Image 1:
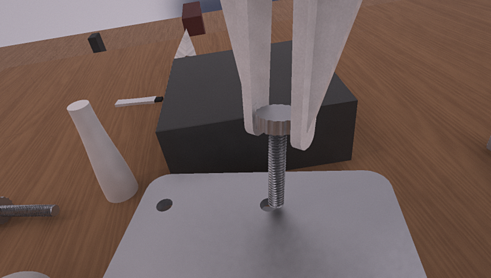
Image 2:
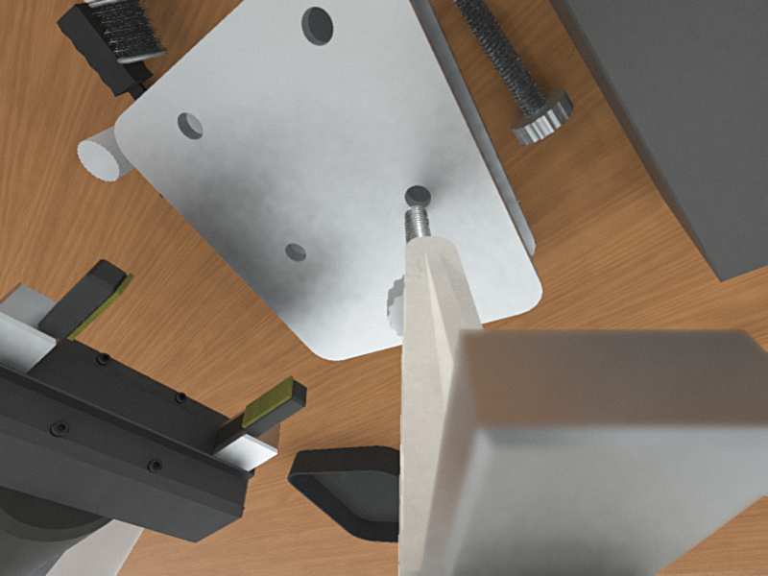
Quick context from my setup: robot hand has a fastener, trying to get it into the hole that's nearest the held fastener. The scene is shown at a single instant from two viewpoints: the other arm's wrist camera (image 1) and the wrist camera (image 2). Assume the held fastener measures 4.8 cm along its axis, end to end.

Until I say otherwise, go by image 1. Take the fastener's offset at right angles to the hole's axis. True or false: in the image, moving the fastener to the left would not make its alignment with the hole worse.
True

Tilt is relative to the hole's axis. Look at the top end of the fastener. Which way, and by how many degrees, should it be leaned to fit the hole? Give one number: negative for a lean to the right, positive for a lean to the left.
+6°

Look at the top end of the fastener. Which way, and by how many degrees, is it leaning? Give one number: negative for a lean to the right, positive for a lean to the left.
-6°

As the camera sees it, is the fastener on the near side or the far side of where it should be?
the near side

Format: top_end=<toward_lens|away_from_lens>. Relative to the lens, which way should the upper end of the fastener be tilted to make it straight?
top_end=toward_lens

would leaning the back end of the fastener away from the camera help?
no

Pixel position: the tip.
(276, 203)

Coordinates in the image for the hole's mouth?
(268, 204)

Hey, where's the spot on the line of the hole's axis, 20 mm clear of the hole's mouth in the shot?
(265, 175)

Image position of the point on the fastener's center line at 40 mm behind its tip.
(277, 129)

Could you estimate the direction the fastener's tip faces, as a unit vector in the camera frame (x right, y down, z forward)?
[0.03, 0.89, 0.45]

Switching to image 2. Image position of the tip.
(415, 215)

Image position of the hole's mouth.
(417, 197)

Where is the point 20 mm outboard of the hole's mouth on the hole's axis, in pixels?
(408, 230)

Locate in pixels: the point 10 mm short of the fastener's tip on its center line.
(417, 231)

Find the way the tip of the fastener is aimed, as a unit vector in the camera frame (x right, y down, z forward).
[0.00, -0.63, 0.78]

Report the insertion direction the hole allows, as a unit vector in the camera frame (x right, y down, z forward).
[0.19, -0.64, 0.75]

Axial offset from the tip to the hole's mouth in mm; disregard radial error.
4 mm

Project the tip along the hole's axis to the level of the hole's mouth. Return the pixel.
(417, 210)

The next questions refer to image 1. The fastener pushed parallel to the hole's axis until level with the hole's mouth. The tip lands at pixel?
(276, 208)
